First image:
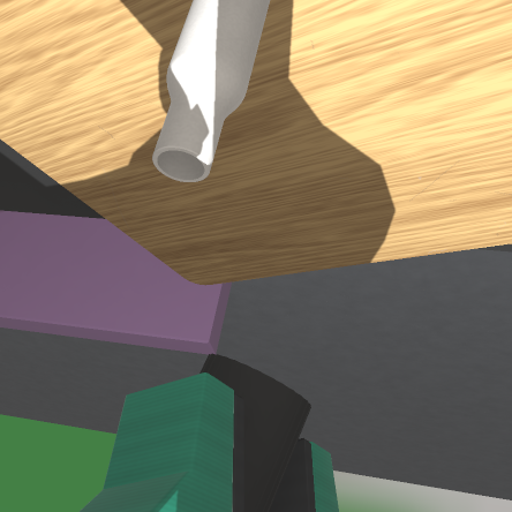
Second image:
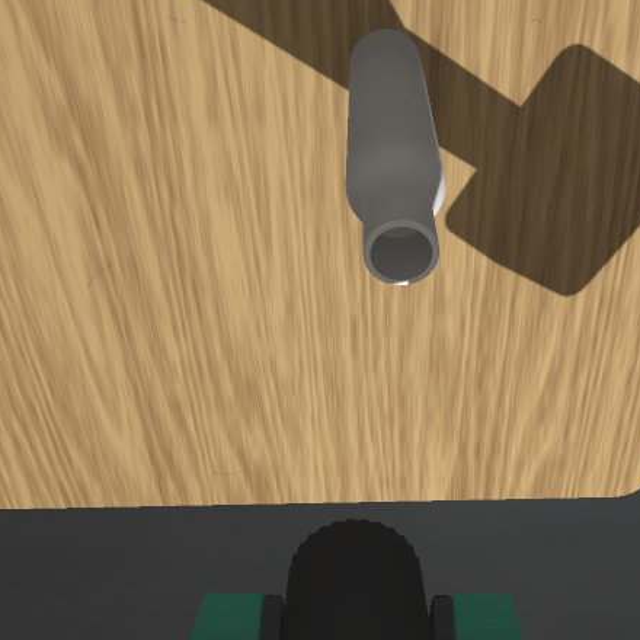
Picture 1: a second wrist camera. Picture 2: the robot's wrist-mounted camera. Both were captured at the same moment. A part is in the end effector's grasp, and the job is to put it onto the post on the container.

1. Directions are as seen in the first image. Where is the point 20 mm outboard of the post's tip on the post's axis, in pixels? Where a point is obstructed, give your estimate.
(153, 251)
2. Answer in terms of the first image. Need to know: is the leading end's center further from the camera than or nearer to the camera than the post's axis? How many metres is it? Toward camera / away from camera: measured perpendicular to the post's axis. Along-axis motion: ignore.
nearer, 0.0102 m
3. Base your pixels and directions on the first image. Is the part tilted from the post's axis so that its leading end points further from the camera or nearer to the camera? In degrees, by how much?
nearer, 11°
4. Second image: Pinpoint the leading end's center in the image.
(355, 576)
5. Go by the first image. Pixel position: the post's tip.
(180, 165)
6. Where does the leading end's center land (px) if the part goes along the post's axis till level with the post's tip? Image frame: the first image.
(297, 163)
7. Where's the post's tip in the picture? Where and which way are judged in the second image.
(401, 254)
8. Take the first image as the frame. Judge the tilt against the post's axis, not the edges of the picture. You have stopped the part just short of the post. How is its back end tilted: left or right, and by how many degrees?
Left, 14°
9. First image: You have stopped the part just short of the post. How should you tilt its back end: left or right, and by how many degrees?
Right, 14°
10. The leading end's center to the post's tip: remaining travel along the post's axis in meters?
0.0417 m
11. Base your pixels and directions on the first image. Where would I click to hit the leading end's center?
(259, 381)
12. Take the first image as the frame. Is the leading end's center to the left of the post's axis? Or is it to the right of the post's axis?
right
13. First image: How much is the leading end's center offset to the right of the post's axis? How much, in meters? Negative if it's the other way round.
0.0221
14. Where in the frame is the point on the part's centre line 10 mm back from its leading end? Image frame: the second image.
(356, 631)
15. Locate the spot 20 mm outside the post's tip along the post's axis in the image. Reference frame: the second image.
(407, 330)
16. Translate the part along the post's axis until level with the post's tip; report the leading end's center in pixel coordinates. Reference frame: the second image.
(356, 368)
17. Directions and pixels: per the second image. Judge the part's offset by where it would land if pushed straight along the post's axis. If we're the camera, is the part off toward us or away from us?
away from us
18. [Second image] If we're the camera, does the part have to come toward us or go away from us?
toward us
